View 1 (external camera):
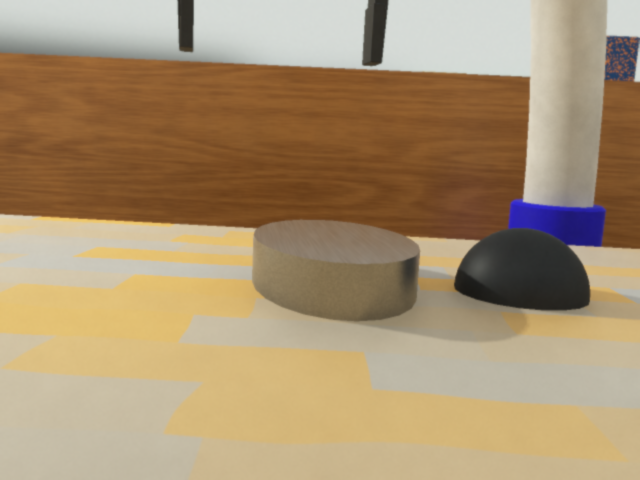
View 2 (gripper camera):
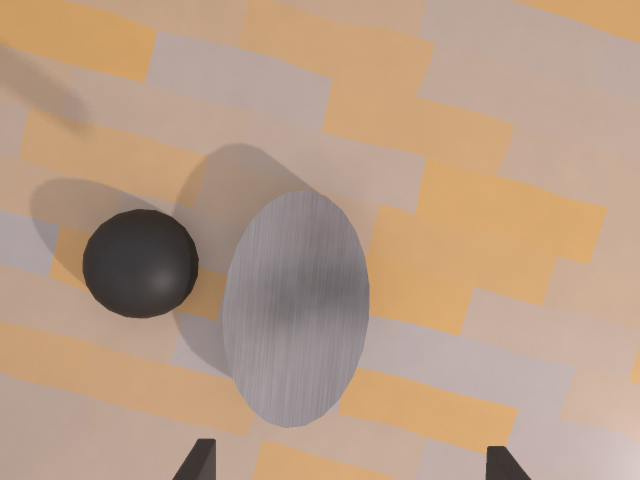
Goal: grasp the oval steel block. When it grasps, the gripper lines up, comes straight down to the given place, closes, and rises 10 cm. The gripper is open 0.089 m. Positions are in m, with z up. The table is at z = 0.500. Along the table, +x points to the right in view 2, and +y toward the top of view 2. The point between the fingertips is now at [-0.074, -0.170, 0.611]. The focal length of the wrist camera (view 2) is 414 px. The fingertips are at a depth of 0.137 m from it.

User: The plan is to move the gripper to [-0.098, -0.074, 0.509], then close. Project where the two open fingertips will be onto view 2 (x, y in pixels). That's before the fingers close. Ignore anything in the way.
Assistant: [218, 189] and [376, 192]

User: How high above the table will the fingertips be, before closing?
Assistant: 0.009 m

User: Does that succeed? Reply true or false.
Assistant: false
